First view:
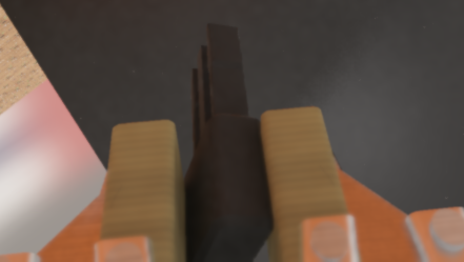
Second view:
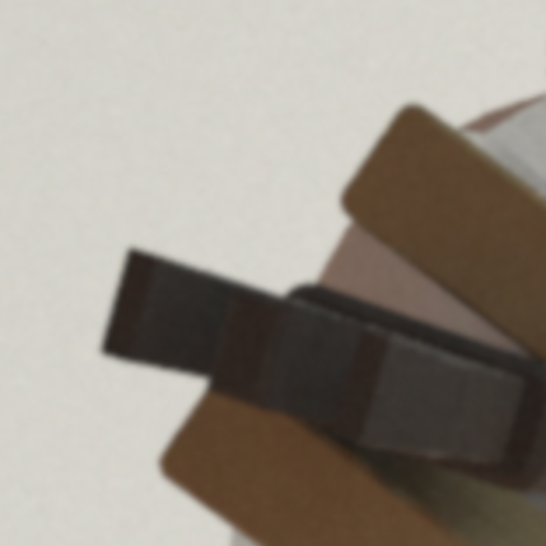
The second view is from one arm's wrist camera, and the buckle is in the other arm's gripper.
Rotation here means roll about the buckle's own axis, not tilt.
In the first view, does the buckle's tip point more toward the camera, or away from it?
Away
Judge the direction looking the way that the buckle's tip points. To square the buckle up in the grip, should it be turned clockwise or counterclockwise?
Counterclockwise
